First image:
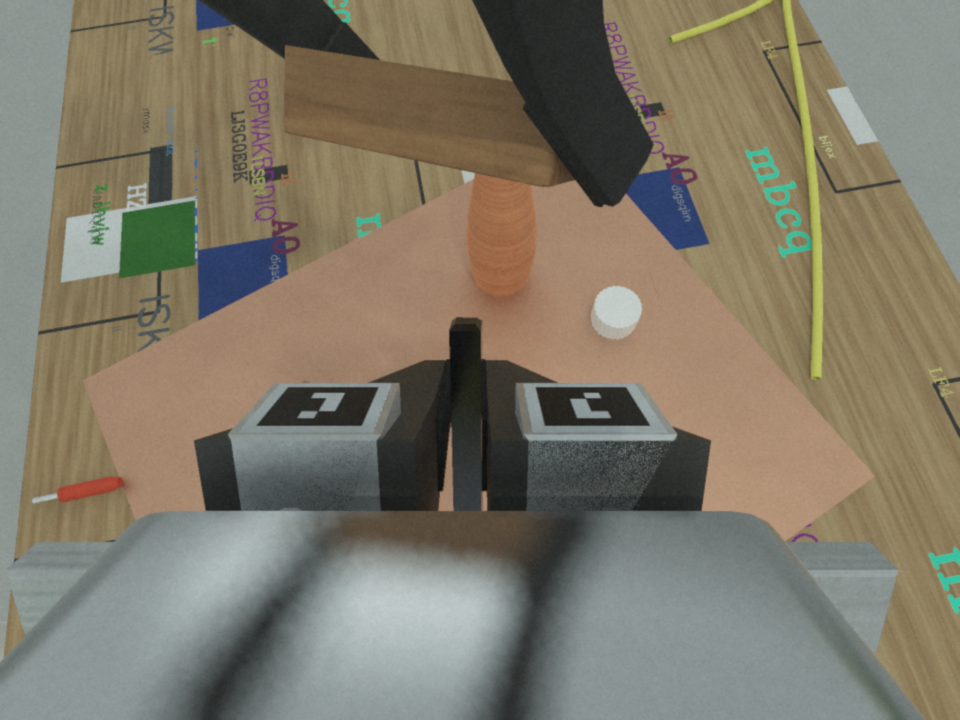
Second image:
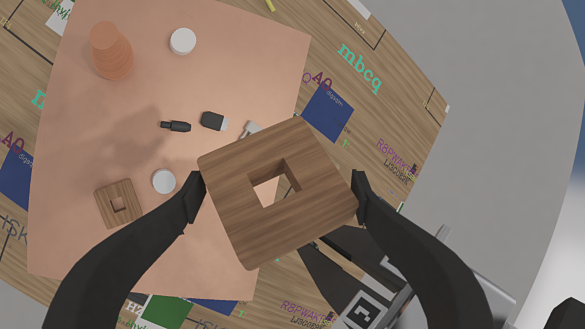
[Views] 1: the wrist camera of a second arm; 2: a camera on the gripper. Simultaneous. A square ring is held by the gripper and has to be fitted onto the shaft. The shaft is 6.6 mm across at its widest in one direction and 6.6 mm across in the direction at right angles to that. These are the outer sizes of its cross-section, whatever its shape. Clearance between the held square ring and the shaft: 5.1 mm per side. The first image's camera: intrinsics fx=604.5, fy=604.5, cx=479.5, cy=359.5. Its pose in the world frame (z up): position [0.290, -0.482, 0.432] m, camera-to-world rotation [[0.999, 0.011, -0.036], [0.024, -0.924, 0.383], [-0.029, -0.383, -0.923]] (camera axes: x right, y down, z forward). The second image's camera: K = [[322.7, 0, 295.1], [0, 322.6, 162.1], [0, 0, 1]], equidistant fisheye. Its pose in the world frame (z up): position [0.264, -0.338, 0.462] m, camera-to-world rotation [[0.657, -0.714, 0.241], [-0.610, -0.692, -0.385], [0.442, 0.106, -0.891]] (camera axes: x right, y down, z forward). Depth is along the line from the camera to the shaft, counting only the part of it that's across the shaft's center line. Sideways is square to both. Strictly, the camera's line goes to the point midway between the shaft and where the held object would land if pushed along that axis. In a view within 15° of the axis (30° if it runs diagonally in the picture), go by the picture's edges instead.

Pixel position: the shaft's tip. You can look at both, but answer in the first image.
[465, 320]
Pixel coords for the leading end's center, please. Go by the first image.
[464, 153]
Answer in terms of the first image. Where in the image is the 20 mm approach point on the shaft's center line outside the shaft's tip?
[464, 225]
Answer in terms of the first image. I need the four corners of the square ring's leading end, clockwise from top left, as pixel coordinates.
[277, 131], [413, 132], [611, 171], [546, 188]
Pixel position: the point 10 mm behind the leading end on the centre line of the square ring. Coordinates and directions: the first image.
[471, 100]
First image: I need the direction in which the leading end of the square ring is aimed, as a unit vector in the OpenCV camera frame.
[-0.15, 0.90, 0.40]
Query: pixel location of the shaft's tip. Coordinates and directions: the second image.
[297, 224]
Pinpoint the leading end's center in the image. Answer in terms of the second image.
[275, 196]
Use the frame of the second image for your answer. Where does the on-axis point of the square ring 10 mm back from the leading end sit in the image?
[274, 186]
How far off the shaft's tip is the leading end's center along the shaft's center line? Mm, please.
33 mm
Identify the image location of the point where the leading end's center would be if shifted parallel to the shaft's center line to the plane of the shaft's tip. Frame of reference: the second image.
[286, 215]
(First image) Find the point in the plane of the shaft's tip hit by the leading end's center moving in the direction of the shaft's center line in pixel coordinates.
[466, 309]
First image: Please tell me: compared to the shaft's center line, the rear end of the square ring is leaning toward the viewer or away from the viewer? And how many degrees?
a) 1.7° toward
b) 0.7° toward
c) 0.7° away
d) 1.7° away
a
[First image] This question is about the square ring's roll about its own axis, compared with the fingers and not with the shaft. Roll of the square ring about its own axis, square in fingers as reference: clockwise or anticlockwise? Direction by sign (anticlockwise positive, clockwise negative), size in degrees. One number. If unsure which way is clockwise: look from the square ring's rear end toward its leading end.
27.6
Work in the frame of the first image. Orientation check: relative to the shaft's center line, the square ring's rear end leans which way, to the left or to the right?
right
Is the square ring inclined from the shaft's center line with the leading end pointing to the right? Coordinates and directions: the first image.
no
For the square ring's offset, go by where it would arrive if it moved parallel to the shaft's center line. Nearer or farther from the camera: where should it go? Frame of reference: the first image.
nearer
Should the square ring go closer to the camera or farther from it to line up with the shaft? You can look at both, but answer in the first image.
Closer
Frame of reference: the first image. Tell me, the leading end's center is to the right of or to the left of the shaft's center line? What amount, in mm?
0 mm
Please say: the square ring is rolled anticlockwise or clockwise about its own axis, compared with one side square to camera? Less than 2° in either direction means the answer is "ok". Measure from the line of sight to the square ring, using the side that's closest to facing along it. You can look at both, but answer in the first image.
clockwise
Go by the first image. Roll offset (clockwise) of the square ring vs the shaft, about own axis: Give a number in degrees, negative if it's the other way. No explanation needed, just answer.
19.7
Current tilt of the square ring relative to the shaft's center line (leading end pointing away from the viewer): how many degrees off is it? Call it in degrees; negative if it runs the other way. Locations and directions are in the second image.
-2.2
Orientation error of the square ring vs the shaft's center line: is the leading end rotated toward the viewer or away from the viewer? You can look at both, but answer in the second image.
toward
